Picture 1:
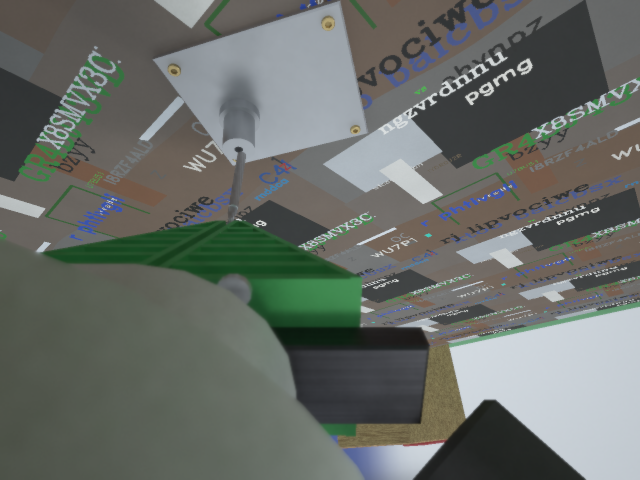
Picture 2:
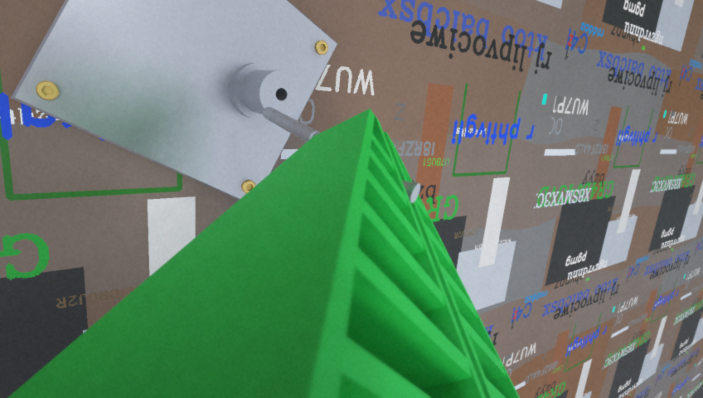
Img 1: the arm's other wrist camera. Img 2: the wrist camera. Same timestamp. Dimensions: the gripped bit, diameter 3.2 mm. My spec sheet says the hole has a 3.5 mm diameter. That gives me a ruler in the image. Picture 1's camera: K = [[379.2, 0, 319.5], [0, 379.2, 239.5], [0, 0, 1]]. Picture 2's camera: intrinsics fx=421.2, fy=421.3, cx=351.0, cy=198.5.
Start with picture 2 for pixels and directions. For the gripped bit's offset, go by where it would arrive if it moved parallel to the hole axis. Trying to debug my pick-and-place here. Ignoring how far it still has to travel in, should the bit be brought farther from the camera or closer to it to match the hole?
Farther
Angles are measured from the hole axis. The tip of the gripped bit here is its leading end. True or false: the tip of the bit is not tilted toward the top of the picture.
False
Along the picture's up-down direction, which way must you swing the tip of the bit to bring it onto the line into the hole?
Downward
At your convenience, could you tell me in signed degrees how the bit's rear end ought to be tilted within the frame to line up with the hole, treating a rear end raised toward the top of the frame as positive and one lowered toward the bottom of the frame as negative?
+7°
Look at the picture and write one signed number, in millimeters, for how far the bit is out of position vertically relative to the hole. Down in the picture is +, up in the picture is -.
+5.3 mm
